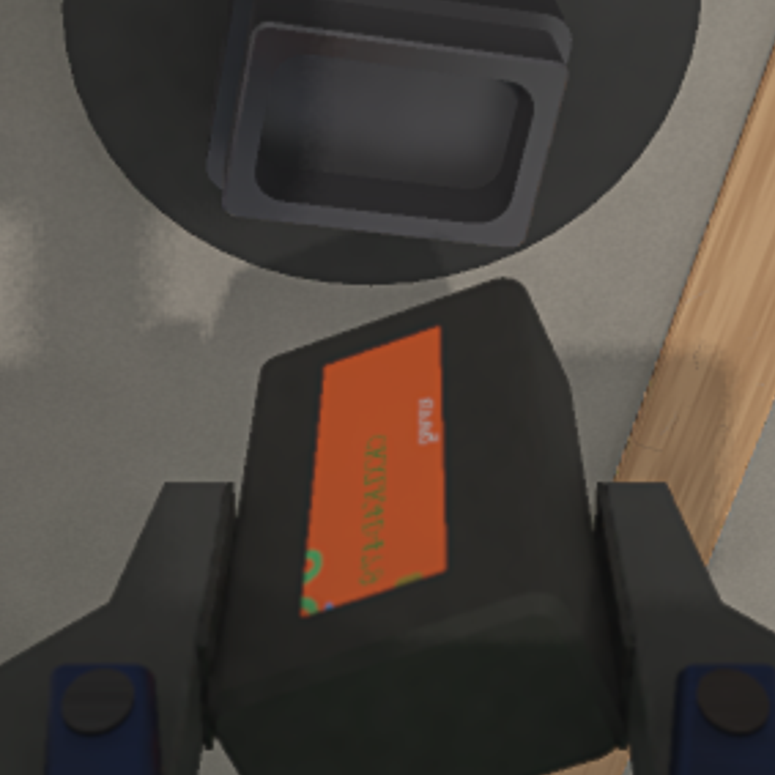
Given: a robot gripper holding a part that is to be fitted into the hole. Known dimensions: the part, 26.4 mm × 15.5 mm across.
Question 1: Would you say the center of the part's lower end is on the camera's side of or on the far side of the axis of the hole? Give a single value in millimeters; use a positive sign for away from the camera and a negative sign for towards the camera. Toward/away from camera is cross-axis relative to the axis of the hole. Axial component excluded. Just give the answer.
8
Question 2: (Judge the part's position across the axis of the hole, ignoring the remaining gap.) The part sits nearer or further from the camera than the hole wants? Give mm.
Further, 8 mm.
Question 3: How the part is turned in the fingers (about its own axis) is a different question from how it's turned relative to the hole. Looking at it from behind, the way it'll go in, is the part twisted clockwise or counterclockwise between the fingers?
counterclockwise
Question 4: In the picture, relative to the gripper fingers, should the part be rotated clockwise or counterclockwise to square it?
It should be rotated clockwise.
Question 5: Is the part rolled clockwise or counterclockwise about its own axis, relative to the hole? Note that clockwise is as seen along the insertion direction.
Counterclockwise
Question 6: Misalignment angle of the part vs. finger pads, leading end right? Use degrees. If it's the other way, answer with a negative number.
0
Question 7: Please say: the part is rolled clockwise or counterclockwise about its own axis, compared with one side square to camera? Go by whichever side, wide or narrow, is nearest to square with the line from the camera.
Counterclockwise
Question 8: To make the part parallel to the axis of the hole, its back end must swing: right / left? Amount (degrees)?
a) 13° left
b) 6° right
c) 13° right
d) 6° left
b
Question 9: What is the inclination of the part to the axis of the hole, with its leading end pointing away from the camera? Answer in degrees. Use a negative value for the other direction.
2
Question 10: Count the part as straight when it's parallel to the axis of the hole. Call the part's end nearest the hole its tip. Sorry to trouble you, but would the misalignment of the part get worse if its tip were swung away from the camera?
Yes
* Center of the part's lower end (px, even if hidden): [415, 376]
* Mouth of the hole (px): [394, 141]
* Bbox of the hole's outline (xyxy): [249, 49, 541, 227]
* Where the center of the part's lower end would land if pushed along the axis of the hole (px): [390, 207]
